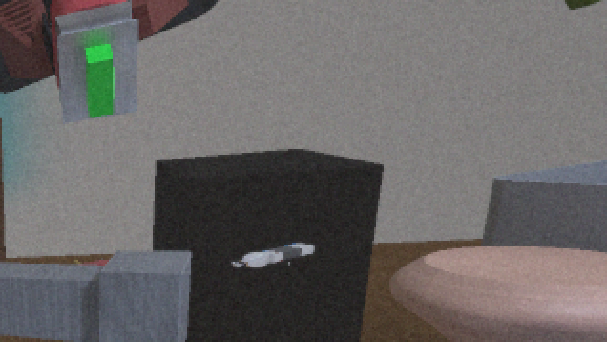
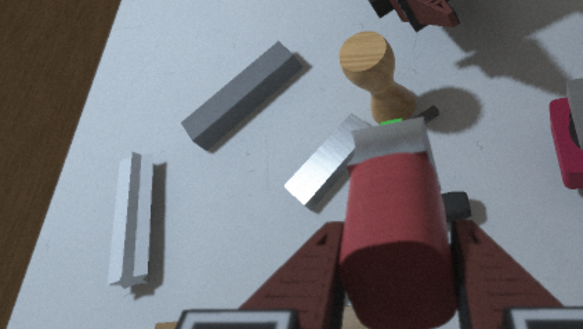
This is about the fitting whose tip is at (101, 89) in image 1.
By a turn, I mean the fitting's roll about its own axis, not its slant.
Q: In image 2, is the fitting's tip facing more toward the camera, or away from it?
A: away

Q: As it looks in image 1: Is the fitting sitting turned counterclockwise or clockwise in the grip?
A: clockwise

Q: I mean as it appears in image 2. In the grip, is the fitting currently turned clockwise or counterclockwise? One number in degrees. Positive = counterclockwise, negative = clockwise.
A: 12.4
